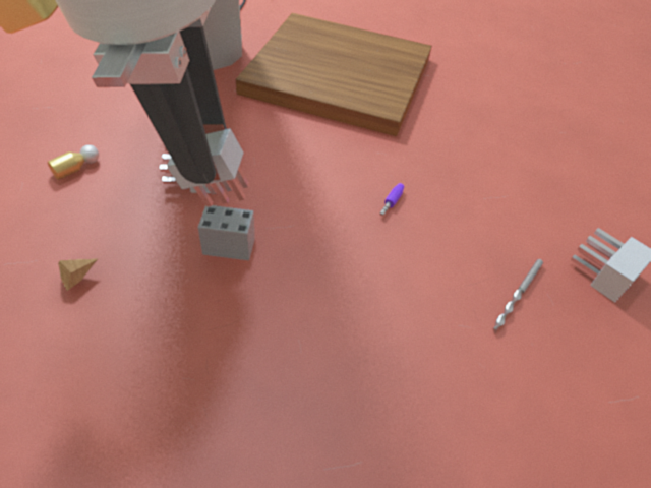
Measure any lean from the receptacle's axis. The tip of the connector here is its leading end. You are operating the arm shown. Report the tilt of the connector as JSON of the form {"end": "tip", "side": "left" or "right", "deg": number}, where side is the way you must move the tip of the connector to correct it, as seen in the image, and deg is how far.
{"end": "tip", "side": "left", "deg": 22}
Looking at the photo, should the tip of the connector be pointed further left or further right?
It should be pointed further left.
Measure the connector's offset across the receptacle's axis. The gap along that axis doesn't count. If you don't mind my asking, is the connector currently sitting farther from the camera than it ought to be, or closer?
farther
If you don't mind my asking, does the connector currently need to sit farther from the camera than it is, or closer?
closer
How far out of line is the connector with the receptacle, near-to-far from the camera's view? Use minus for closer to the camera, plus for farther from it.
+4.7 mm
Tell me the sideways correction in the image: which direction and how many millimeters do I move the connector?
Left, 2.8 mm
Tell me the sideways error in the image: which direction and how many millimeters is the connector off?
Right, 2.8 mm
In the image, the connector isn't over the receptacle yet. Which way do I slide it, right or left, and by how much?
Left, 2.8 mm
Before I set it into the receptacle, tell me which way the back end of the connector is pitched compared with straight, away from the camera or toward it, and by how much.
Away from the camera by 8°
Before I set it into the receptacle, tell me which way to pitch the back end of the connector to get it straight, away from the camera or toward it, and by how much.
Toward the camera by 8°
